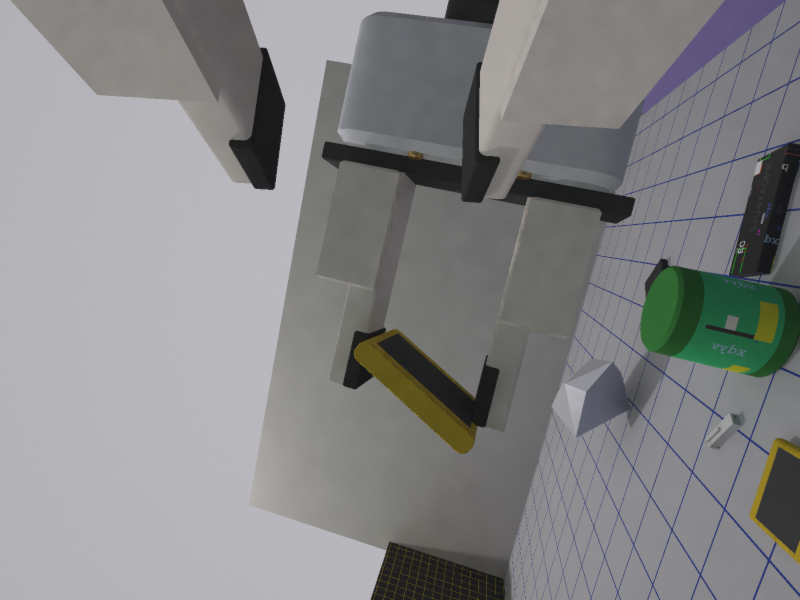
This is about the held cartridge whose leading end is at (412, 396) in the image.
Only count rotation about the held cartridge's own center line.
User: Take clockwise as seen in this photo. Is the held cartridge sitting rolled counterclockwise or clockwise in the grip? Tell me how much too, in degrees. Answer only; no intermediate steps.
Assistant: 27° clockwise

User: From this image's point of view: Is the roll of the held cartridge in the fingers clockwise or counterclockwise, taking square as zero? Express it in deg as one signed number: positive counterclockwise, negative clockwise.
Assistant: -27
